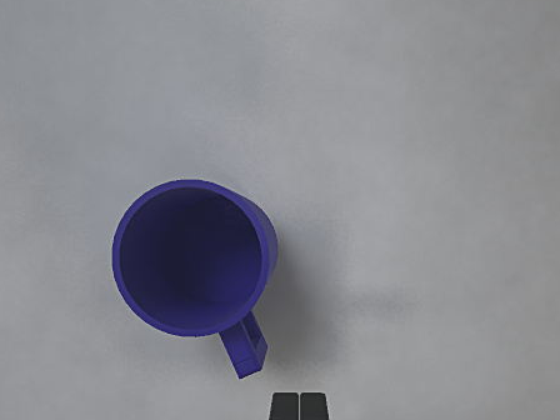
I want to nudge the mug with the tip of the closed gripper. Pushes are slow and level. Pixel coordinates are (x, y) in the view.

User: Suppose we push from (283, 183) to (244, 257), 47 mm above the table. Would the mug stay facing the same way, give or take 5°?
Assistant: No.
